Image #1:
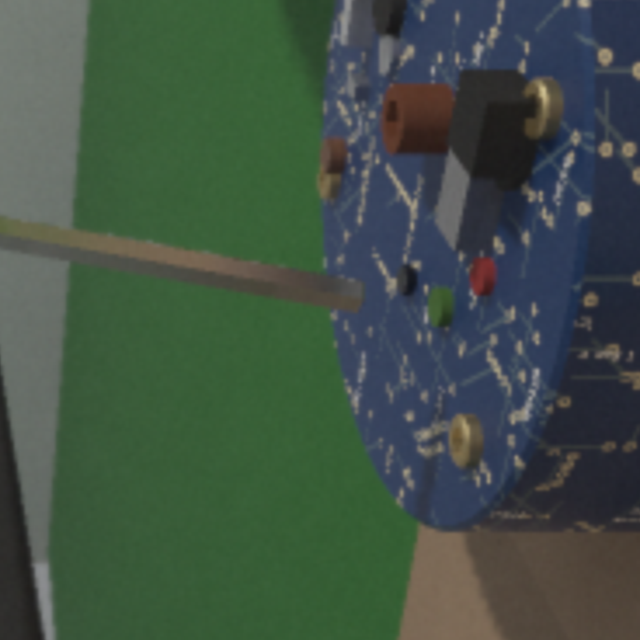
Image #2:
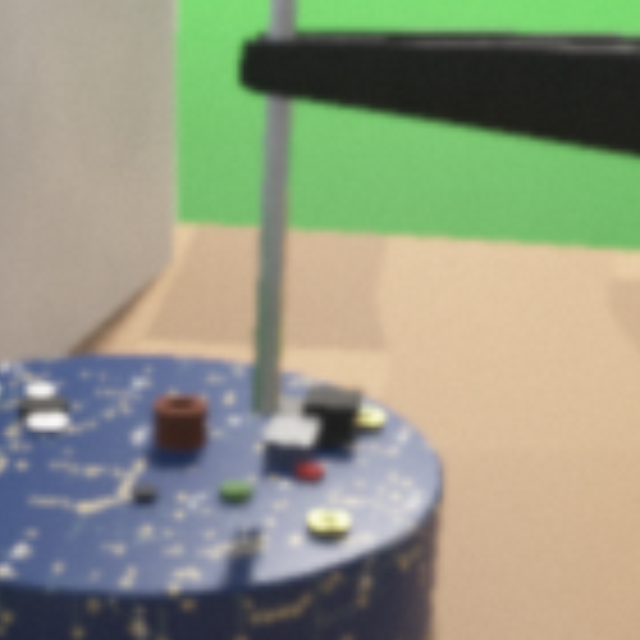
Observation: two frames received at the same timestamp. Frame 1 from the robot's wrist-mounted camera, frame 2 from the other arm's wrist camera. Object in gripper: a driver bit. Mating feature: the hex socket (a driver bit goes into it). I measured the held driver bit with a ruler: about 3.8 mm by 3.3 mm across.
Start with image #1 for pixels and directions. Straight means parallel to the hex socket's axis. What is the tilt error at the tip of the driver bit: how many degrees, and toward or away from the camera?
5° away from the camera

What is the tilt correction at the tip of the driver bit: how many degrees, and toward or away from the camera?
5° toward the camera

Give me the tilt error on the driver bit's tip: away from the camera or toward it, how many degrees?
Away from the camera, 5°

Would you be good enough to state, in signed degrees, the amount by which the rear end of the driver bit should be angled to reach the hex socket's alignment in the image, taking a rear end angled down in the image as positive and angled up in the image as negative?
+10°

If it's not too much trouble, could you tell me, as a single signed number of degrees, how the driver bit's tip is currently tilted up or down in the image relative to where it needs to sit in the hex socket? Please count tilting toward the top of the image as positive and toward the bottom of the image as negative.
-10°

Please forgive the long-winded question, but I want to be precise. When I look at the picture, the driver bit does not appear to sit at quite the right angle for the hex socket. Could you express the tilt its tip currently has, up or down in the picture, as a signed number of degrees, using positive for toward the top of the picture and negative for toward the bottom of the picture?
-10°

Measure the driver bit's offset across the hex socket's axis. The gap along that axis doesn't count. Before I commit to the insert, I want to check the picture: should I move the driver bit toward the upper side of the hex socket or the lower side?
Move it toward the upper side in the picture.

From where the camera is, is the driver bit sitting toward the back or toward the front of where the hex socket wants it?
front

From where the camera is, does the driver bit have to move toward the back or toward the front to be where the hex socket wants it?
back

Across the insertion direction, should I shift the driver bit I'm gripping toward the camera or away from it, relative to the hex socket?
I should shift it away from the camera.
